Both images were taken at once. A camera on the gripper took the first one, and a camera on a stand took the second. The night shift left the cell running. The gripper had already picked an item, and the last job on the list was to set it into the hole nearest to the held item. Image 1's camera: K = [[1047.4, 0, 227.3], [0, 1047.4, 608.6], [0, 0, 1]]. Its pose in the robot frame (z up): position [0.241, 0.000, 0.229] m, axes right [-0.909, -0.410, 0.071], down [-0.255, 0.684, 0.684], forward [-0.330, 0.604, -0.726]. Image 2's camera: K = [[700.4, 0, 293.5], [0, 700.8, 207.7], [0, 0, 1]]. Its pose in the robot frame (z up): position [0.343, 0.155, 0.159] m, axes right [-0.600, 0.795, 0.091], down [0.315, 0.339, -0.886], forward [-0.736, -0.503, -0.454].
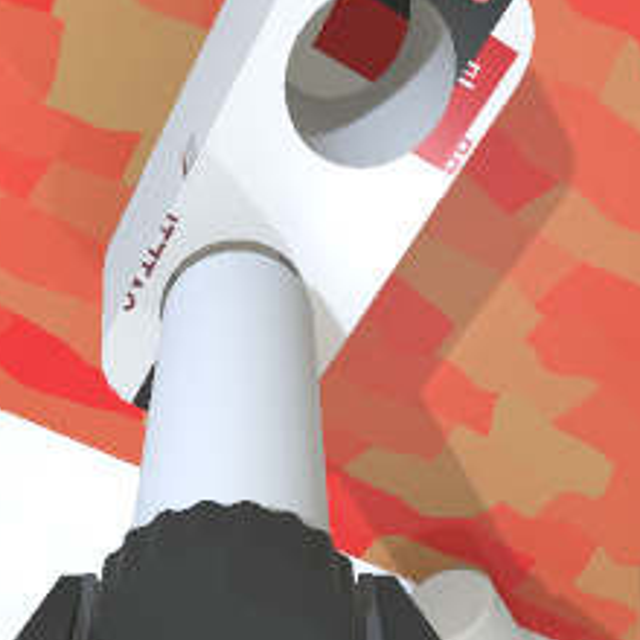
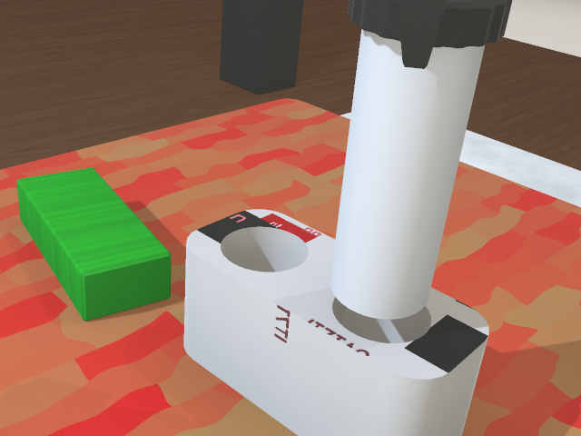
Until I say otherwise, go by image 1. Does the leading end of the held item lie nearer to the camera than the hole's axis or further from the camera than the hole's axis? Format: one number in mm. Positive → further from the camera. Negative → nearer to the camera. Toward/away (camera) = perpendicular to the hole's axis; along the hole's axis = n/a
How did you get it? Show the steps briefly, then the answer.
Image 1: tip at (238, 321), hole at (234, 311)
Image 2: tip at (378, 288), hole at (381, 312)
Let g be the gap along the axis, d the offset away from image 1's camera, and s the offset to the right in image 1
s ≈ 0.4 mm
In image 1 it looks 1.8 mm out along the axis: 0.47 g + 0.88 d = 1.8
In image 2 it looks 6.3 mm out along the axis: 0.83 g + 0.08 d + 0.56 s = 6.3
Solving: g = 7.5 mm, d = -2.0 mm
Answer: -2.0

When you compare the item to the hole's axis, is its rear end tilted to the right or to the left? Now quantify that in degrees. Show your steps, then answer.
Tip at (238, 321)
50 mm back along its center line: (232, 479)
If it were straight, that would be at (264, 479)
The difference has a component of 31.0 px to the left
At about 6.53 px/mm, that's 31.0 / 6.53 = 4.7 mm
Its rear end leans asin(4.7 / 50) = 5° that way, so its tip points to the right
Answer: 5° left

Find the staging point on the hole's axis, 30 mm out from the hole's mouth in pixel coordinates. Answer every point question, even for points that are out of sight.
(247, 394)

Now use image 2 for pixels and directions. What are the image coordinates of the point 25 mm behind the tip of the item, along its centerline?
(391, 216)

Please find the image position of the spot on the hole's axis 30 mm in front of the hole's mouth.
(398, 221)

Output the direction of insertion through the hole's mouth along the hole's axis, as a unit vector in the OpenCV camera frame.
[-0.09, 0.89, 0.45]

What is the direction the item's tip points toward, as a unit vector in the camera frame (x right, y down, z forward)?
[-0.07, 0.84, 0.54]

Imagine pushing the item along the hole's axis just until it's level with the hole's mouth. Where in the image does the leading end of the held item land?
(375, 310)

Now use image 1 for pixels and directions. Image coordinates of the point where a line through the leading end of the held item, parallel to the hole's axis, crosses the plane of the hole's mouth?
(235, 302)

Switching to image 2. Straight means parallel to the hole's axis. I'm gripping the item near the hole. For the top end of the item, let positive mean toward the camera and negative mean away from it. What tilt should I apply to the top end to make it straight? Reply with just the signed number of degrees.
-6

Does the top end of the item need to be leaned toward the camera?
No
